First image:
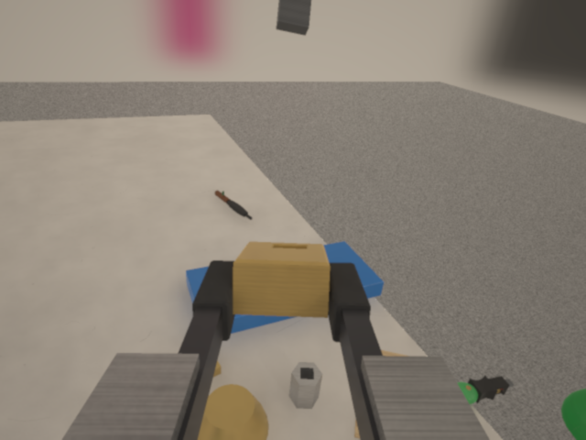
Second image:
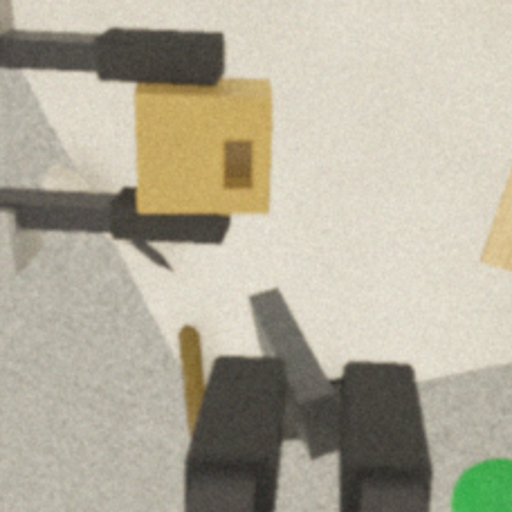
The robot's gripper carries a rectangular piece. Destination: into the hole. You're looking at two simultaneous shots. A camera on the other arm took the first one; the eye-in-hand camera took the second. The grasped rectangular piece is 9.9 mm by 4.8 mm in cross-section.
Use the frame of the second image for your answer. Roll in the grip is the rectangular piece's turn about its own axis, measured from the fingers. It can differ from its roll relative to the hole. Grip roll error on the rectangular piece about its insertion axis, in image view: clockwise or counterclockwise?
counterclockwise
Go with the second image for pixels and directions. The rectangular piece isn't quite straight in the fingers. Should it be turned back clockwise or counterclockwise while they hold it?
It should be turned back clockwise, 11 degrees.
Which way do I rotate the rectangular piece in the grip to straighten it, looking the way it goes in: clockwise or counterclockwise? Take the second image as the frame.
clockwise
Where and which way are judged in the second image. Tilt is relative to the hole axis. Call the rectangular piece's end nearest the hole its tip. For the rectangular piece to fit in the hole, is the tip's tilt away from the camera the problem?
No
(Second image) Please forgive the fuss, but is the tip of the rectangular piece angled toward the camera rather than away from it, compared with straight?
Yes
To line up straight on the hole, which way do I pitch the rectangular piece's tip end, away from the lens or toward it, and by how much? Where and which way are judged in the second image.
Away from the lens, 5°
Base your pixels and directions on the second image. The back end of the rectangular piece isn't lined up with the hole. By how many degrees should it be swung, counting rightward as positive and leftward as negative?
-12°
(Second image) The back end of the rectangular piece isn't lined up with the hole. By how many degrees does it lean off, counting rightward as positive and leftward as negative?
+12°
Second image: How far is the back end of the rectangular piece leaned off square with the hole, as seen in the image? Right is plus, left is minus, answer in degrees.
12°
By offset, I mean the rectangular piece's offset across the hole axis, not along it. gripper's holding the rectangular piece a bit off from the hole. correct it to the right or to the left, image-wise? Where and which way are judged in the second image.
to the left
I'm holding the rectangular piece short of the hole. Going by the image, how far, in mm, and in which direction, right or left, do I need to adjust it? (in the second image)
2.7 mm, left
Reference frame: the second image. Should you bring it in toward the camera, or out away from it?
Out away from it
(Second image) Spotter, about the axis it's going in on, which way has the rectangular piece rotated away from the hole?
Counterclockwise
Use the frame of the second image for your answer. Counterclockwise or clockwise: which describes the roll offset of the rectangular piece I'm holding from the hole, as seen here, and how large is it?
Counterclockwise, 13°.
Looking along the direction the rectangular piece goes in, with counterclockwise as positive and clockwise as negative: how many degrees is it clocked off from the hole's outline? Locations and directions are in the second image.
13°
